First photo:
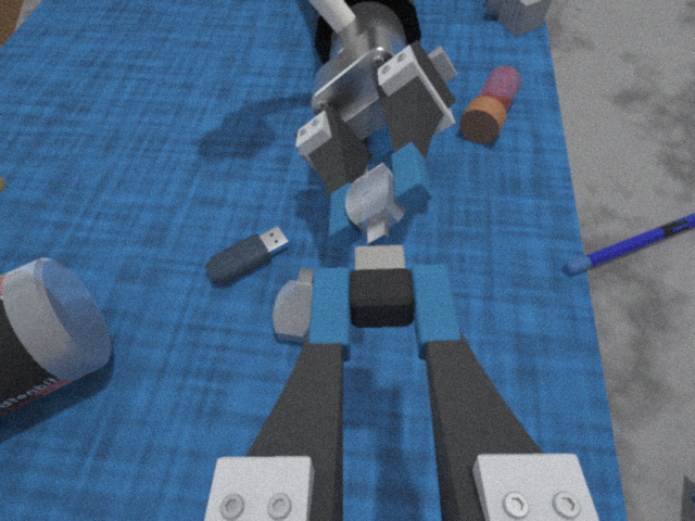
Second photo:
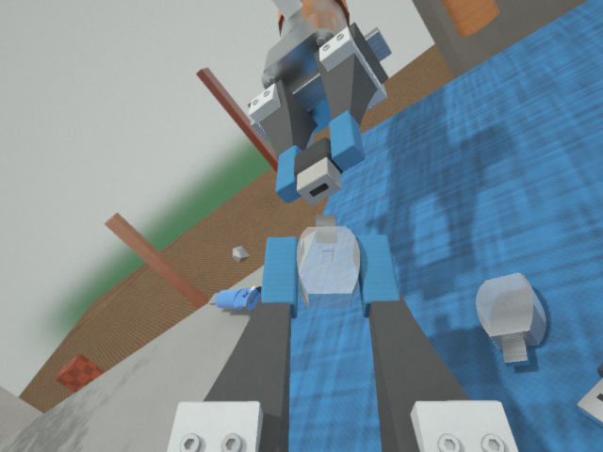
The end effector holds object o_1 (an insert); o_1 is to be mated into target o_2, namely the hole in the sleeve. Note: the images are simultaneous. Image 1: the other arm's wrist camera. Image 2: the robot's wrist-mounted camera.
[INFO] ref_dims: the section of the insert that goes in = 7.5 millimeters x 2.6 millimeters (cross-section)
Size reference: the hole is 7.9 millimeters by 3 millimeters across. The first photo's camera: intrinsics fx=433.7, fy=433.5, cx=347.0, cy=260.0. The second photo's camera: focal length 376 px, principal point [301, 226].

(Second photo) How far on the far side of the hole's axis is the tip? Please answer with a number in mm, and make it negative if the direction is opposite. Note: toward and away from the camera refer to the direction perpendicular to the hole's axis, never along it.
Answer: 3.5
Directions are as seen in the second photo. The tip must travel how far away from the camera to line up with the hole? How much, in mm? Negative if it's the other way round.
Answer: -3.5
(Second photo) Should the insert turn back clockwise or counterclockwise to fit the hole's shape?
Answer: counterclockwise
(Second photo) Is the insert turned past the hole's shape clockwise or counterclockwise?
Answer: clockwise
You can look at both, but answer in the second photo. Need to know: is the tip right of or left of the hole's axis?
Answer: right
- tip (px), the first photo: [378, 240]
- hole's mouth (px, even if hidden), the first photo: [379, 256]
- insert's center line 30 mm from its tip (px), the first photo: [375, 189]
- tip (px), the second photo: [325, 217]
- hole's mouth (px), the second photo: [319, 189]
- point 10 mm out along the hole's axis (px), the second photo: [319, 206]
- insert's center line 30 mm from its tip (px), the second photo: [328, 281]
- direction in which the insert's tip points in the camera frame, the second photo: [0.02, -0.70, 0.71]
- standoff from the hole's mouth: 11.9 mm
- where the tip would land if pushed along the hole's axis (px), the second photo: [324, 196]
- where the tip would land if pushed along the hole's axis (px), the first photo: [379, 265]
